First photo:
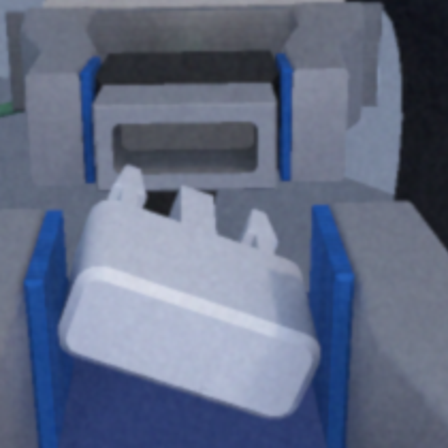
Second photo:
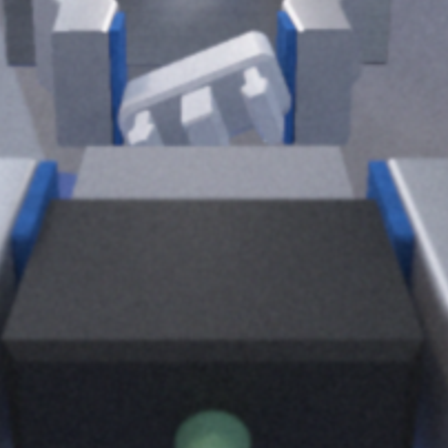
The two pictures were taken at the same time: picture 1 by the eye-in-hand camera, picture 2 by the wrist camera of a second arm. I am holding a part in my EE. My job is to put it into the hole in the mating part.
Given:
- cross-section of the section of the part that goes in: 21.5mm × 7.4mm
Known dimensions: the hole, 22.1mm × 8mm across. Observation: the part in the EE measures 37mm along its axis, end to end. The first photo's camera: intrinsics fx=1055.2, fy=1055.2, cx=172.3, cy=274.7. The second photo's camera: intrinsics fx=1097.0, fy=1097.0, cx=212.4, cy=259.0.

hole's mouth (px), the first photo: [185, 148]
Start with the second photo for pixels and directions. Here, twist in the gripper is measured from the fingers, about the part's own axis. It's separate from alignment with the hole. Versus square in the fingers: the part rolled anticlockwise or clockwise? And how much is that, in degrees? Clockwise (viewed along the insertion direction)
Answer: clockwise, 22 deg
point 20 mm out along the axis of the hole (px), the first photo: [181, 182]
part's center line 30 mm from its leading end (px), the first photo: [189, 319]
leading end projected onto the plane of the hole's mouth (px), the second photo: [205, 222]
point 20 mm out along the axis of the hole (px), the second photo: [212, 140]
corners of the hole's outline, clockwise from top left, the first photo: [111, 123], [258, 121], [257, 173], [113, 175]
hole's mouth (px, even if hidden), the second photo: [212, 201]
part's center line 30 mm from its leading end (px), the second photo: [203, 93]
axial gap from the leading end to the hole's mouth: 26.4 mm
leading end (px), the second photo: [206, 142]
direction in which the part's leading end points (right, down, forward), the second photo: [0.03, 0.36, -0.93]
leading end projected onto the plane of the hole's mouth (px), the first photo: [190, 164]
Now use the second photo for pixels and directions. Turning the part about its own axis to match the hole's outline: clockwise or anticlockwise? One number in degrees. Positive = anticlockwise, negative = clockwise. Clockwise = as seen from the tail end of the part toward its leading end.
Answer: 22
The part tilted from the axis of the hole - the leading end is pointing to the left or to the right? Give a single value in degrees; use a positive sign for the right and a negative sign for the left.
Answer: 1
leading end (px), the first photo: [187, 214]
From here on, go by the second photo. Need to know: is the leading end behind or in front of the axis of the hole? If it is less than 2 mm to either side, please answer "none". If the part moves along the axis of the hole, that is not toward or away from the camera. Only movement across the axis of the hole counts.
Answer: behind
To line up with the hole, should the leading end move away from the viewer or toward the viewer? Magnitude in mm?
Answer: toward, 2.6 mm
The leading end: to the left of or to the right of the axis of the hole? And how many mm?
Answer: left, 0.8 mm
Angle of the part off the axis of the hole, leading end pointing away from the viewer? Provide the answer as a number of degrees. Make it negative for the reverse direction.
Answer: -5
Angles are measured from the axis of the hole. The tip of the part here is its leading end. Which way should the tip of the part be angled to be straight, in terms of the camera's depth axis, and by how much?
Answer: Away from the camera, 5°
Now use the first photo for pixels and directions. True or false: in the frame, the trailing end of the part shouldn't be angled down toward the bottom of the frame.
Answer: True
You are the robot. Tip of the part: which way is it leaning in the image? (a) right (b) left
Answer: b
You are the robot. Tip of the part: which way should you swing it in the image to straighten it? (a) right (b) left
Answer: a
